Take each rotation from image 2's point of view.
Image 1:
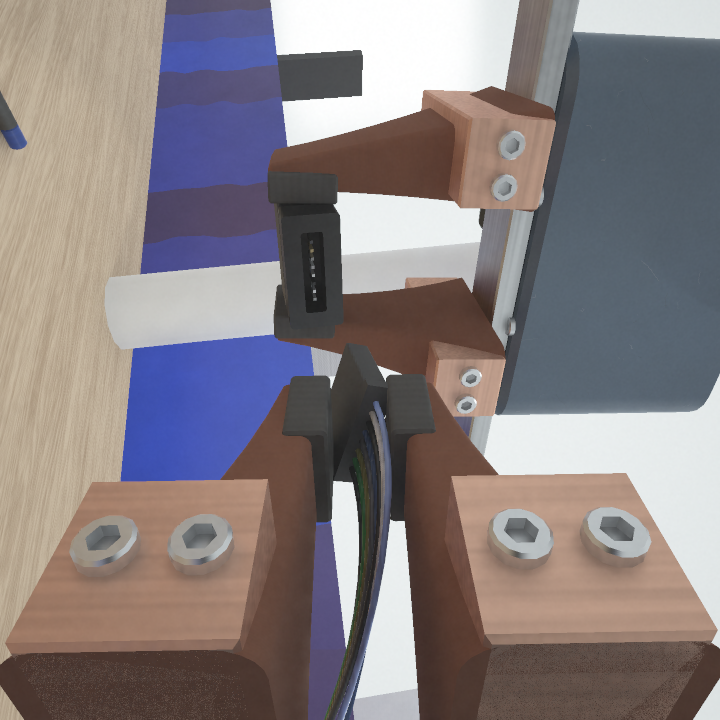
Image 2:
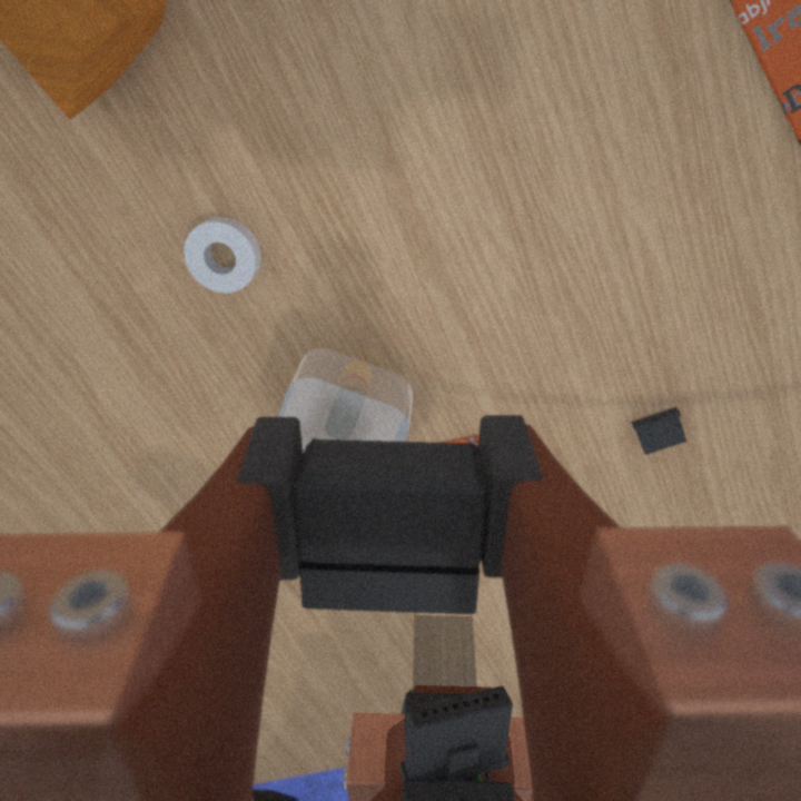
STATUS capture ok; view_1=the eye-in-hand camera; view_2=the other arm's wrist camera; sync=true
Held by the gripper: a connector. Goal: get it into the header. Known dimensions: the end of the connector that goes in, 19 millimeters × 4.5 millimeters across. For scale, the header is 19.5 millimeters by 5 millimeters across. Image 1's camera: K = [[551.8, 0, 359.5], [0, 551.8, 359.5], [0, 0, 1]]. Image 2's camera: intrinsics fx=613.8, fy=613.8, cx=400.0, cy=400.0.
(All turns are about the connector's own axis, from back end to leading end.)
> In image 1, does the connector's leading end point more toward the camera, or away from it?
away
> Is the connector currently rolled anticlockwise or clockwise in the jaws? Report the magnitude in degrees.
18° anticlockwise
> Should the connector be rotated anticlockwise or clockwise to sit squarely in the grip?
clockwise
